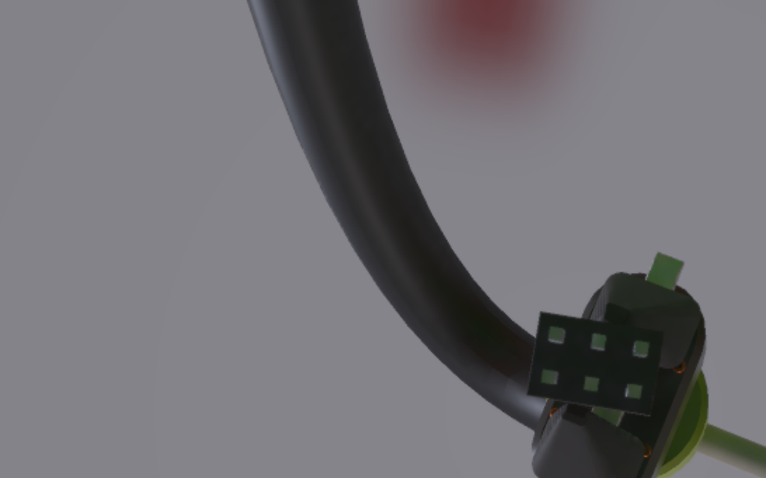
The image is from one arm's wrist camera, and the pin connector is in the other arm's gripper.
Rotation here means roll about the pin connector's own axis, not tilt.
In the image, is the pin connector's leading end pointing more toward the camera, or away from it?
toward
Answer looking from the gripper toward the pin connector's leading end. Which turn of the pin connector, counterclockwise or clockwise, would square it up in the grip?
counterclockwise
